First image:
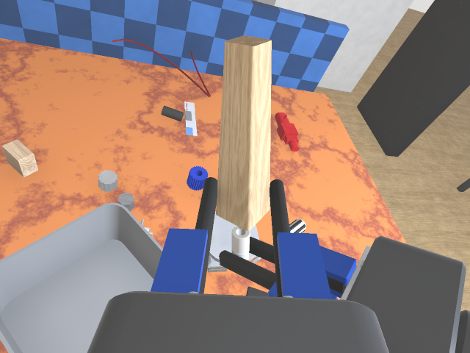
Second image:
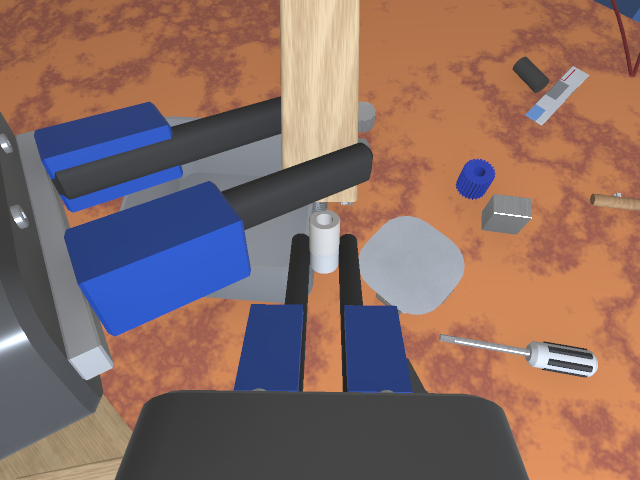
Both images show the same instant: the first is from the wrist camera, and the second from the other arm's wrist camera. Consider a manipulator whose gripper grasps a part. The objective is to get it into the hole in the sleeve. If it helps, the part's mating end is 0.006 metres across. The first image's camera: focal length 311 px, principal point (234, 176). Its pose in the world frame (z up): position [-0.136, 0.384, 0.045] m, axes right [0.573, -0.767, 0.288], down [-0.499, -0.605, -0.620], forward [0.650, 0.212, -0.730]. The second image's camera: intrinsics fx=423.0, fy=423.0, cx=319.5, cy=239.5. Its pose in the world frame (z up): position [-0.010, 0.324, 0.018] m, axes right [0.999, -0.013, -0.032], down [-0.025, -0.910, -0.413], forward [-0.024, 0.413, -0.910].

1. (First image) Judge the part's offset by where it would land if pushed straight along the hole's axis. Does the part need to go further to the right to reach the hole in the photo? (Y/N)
N
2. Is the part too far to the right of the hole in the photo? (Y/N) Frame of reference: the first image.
Y
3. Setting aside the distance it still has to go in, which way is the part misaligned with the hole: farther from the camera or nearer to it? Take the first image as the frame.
Nearer
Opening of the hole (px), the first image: (240, 231)
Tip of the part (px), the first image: (242, 226)
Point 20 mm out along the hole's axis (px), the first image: (241, 210)
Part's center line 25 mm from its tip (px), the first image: (243, 198)
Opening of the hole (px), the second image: (324, 219)
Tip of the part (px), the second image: (320, 208)
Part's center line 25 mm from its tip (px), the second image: (320, 153)
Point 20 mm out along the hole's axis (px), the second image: (325, 179)
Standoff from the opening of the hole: 8 mm
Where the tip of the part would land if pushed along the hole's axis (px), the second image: (320, 223)
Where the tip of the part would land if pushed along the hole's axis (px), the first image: (242, 235)
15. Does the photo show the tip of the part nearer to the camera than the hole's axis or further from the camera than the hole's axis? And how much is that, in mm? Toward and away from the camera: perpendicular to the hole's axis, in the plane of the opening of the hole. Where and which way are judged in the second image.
Nearer, 2 mm
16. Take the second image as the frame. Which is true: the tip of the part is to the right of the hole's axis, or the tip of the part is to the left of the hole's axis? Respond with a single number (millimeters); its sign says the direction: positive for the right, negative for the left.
-2
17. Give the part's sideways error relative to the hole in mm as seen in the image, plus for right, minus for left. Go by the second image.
-2 mm
